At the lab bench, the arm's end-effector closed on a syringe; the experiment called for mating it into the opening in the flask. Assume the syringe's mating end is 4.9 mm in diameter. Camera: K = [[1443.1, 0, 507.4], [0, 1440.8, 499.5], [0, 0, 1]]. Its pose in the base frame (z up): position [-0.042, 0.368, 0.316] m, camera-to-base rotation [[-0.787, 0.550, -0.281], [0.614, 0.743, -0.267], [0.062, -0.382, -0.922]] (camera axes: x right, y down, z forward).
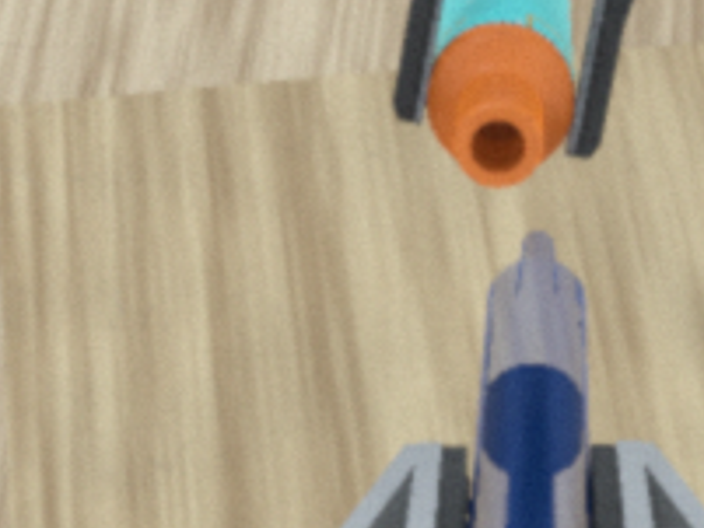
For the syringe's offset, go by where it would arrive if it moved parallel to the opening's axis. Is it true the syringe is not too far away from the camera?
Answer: No

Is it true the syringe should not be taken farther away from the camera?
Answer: Yes

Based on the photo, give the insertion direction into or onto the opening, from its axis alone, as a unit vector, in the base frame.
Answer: [-0.56, -0.64, -0.54]

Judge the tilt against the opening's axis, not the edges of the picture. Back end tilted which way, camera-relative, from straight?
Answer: Away from the camera.

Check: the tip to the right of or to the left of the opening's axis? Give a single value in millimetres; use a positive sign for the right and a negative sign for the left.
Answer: 5

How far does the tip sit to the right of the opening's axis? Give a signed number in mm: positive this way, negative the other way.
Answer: 5

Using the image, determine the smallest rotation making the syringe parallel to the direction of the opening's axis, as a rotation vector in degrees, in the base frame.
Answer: [2, -2, 1]

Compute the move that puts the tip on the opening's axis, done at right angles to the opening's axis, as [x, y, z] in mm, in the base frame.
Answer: [2.2, -6.1, 5.0]

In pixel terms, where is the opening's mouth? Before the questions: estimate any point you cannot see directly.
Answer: (498,147)

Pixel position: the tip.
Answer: (538,244)

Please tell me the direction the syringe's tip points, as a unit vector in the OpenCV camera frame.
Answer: [0.03, -0.61, 0.80]

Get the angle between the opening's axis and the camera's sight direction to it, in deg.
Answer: 21

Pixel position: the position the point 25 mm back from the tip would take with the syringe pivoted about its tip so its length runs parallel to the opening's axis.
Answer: (539,342)

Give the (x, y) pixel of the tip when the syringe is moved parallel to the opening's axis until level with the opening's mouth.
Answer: (537,193)

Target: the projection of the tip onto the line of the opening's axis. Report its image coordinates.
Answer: (495,195)
